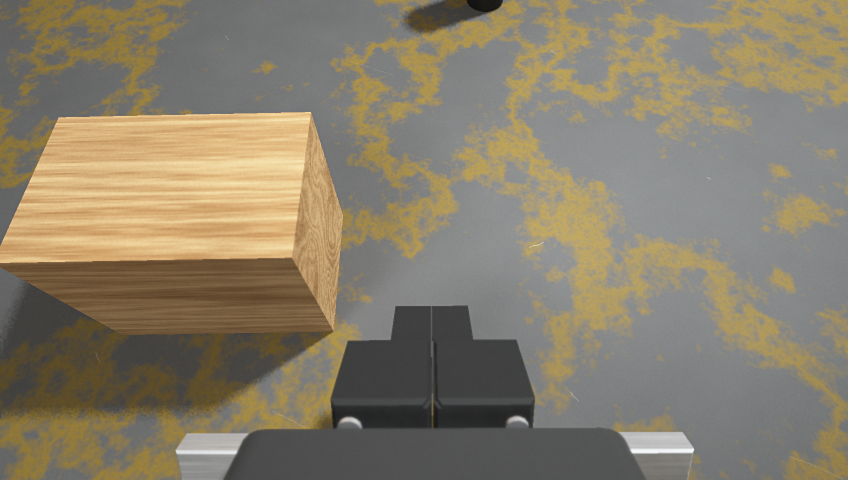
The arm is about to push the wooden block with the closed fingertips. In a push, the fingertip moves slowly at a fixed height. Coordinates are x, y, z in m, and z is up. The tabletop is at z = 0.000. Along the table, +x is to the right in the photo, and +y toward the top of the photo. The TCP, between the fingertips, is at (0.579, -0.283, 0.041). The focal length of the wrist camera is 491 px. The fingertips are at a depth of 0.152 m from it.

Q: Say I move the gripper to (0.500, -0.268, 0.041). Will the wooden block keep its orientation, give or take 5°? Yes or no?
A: Yes

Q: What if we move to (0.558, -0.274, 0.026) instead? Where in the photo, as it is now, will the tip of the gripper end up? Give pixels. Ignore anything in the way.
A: (369, 325)
